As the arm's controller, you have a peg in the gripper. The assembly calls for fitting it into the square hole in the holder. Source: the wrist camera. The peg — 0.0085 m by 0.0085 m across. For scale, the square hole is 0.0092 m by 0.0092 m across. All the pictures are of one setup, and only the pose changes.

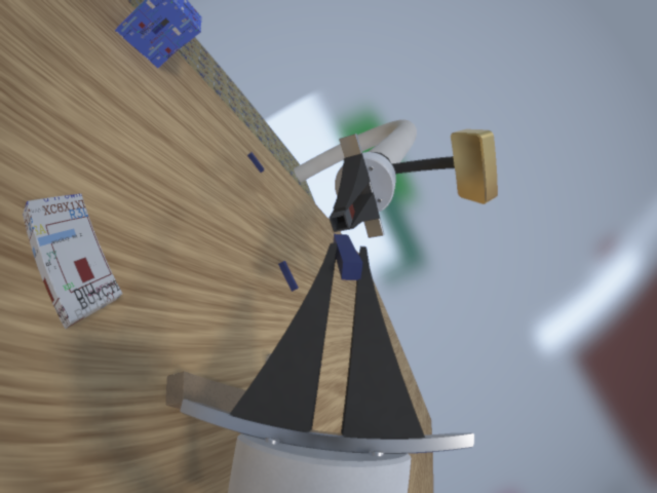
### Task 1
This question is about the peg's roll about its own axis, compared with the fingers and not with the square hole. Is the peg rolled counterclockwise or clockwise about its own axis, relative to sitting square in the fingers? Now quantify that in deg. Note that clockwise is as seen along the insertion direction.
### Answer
0 degrees
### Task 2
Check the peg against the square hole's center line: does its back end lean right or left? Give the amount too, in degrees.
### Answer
12 degrees right
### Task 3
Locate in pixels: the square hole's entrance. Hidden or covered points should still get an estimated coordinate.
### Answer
[339, 223]
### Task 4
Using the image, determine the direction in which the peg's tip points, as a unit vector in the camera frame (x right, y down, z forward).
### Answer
[-0.09, -0.33, 0.94]

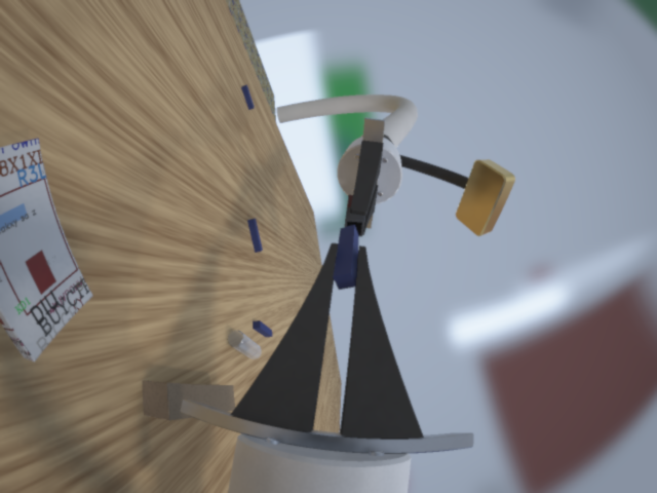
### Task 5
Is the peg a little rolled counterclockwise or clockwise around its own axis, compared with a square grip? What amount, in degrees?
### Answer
22 degrees counterclockwise
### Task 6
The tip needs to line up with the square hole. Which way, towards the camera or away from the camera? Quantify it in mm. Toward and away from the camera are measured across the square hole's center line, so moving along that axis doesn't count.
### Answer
2.5 mm away
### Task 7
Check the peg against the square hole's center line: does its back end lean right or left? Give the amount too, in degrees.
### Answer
0 degrees
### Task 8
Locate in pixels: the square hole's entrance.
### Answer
[354, 228]
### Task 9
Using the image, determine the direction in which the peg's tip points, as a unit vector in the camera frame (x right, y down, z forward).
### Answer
[0.11, -0.57, 0.81]

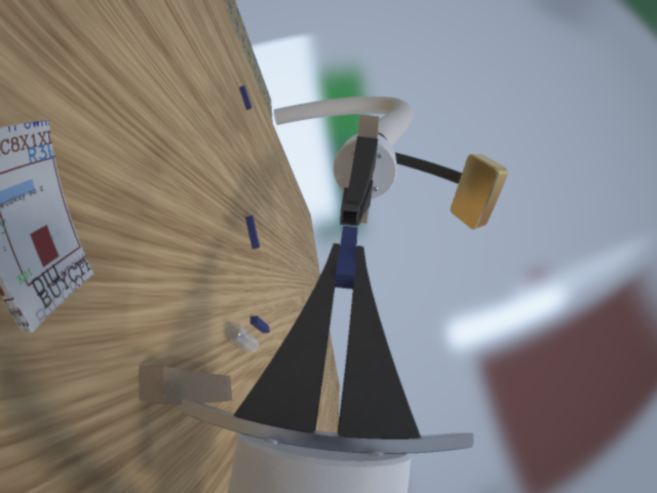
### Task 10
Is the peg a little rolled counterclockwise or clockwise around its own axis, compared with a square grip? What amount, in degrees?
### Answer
0 degrees
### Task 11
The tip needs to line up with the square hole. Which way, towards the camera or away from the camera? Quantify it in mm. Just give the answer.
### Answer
1.1 mm towards
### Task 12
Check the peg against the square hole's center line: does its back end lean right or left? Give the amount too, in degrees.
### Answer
1 degree left
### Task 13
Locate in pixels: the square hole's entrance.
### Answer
[349, 217]
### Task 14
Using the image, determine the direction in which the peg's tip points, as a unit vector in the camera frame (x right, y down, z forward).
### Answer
[0.11, -0.57, 0.81]

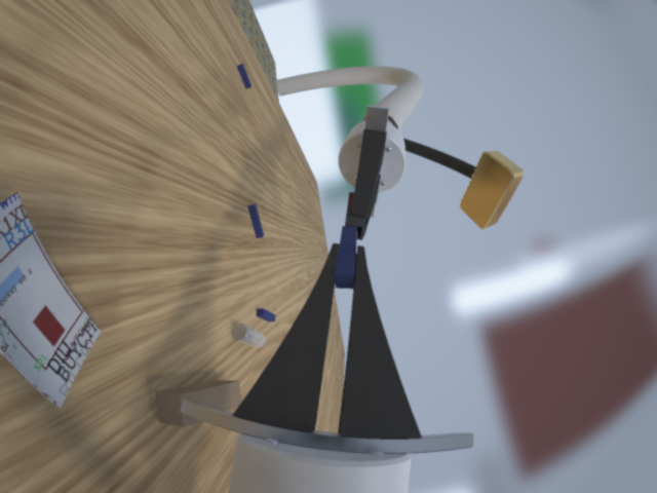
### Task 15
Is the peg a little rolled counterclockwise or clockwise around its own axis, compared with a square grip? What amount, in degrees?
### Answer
5 degrees counterclockwise
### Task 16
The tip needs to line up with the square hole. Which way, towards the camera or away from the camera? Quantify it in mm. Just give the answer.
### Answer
3.3 mm away
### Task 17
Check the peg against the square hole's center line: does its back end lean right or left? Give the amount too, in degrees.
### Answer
0 degrees
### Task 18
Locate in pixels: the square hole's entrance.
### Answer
[354, 232]
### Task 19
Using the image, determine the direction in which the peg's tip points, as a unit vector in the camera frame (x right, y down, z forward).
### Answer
[0.11, -0.57, 0.81]

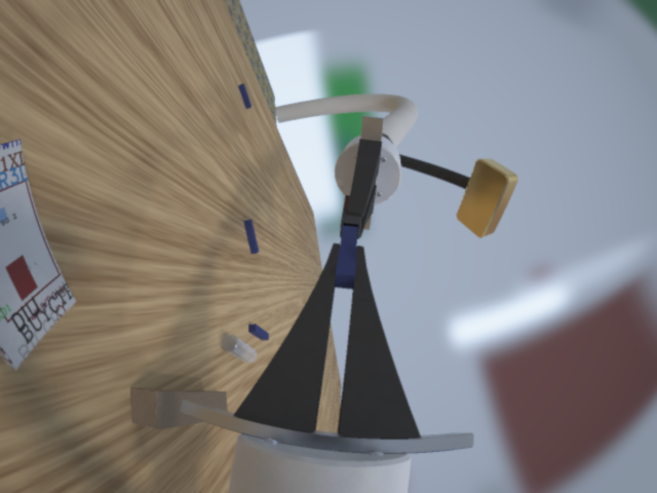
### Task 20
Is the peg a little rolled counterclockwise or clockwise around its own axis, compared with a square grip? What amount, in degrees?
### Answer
0 degrees
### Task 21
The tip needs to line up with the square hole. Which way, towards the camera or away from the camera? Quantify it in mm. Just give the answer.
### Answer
0.1 mm towards
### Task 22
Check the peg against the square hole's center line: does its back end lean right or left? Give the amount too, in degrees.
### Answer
0 degrees
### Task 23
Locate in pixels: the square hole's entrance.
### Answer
[350, 230]
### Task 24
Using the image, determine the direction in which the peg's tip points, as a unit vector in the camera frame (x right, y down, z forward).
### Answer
[0.11, -0.57, 0.81]

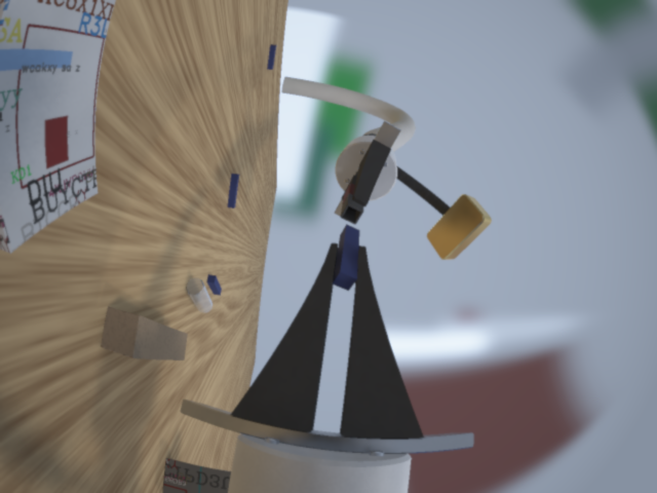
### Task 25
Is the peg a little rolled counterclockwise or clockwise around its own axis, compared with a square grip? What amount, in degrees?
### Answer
22 degrees clockwise
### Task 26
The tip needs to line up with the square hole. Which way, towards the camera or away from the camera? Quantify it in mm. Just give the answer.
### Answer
0.1 mm away
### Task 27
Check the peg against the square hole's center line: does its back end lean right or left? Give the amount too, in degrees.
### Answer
0 degrees
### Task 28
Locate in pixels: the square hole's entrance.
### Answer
[351, 214]
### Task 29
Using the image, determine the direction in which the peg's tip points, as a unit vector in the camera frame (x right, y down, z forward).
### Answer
[0.11, -0.57, 0.81]

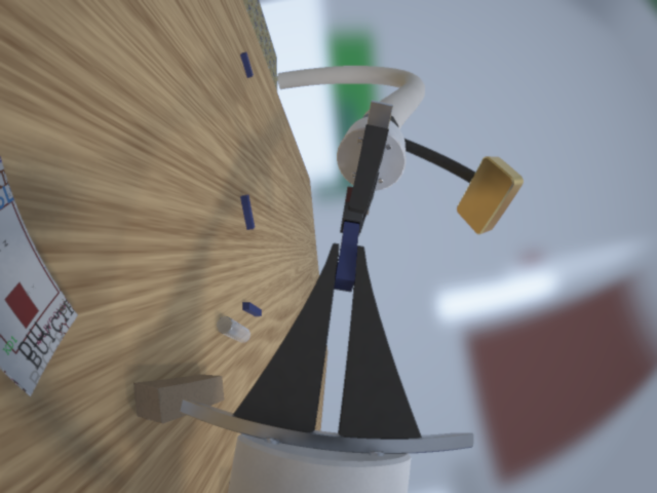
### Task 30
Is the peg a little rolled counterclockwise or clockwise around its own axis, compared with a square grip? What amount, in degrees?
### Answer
5 degrees clockwise
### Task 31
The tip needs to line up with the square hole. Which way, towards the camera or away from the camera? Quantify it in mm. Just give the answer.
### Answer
0.1 mm towards
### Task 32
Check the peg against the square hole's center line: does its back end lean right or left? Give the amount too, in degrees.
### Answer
0 degrees
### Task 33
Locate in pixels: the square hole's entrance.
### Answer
[351, 227]
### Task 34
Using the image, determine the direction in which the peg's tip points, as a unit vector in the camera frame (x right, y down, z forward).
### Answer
[0.13, -0.67, 0.73]

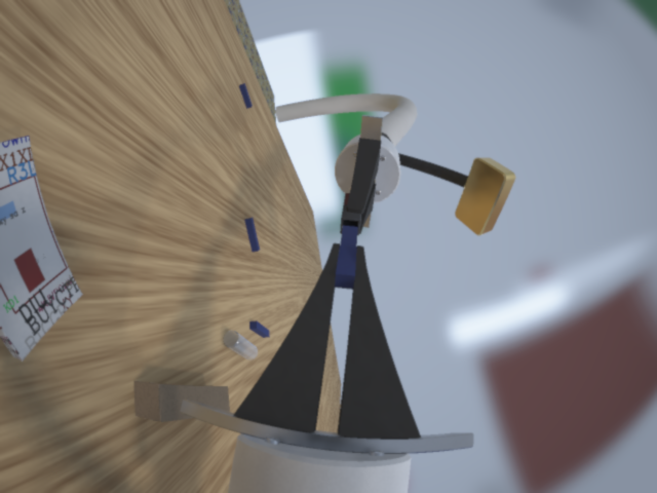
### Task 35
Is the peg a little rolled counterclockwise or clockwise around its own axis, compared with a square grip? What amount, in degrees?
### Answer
0 degrees
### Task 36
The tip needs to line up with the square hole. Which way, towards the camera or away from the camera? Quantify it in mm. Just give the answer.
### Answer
0.0 mm
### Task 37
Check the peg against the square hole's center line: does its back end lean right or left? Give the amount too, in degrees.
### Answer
0 degrees
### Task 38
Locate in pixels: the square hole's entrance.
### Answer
[350, 226]
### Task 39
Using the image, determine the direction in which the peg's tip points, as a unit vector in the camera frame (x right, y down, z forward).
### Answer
[0.11, -0.57, 0.81]
